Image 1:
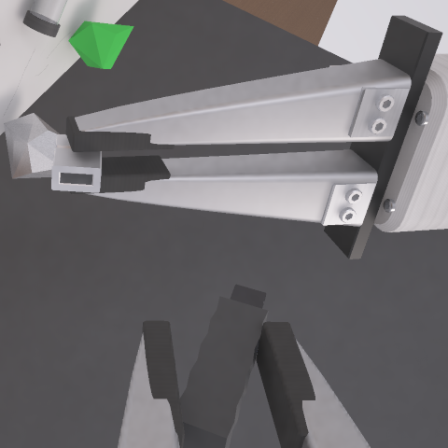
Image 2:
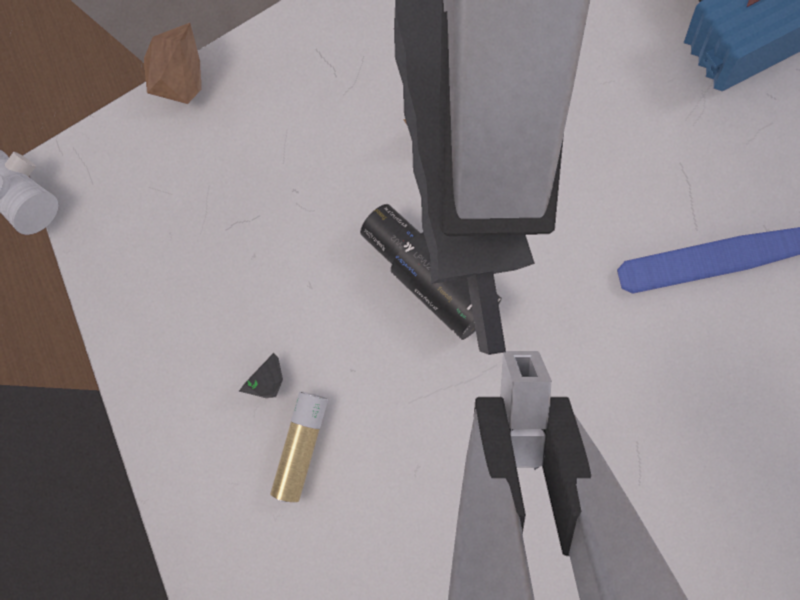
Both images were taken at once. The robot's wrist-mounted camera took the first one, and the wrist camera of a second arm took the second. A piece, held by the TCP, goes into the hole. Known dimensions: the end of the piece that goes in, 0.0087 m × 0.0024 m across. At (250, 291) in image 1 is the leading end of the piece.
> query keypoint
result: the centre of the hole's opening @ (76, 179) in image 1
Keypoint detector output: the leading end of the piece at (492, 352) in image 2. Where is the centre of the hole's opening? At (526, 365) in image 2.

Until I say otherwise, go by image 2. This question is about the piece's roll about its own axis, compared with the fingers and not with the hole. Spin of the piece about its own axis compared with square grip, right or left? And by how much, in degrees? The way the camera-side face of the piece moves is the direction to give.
Right, 2°
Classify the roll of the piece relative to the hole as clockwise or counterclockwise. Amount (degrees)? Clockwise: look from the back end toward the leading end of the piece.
Counterclockwise, 4°
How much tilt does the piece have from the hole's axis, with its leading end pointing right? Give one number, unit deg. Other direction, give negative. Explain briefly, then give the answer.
Leading end at (492, 352)
30 mm back along its center line: (457, 141)
If it were straight, that would be at (505, 132)
The difference has a component of 52.5 px left
At about 7.63 px/mm, that's 52.5 / 7.63 = 6.9 mm
Its back end leans asin(6.9 / 30) = 13° that way, so its leading end points right
=> 13
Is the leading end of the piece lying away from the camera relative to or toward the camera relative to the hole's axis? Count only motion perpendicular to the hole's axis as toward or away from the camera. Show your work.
Image 2: leading end at (492, 352), hole at (526, 365)
Image 1: leading end at (250, 291), hole at (76, 179)
Let g be the gap along the axis, d the offset away from image 2's camera, and s the offset to the right in image 2
s ≈ -6.0 mm
In image 2 it looks 1.4 mm out along the axis: 0.89 g + 0.46 d + 0.01 s = 1.4
In image 1 it looks 51.3 mm across the axis (right is positive): -0.99 d + 0.17 s = 51.3
Solving: g = 29.0 mm, d = -52.8 mm
=> Toward
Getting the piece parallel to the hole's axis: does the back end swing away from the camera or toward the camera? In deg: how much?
Toward, 21°
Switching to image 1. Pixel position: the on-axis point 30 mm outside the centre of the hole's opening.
(71, 234)
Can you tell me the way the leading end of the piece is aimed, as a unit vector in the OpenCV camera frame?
[0.41, -0.59, 0.70]
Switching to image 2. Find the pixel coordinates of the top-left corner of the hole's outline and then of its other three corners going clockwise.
(514, 355), (530, 355), (538, 376), (522, 376)
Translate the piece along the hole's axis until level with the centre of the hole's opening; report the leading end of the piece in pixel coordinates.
(482, 519)
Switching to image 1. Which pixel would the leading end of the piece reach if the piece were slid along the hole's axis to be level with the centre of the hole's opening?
(231, 232)
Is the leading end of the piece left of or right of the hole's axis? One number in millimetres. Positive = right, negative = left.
45.9
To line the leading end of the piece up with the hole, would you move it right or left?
Left
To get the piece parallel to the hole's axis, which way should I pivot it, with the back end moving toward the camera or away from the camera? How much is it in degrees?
Toward, 4°
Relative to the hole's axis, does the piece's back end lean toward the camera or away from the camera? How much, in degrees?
Away, 4°
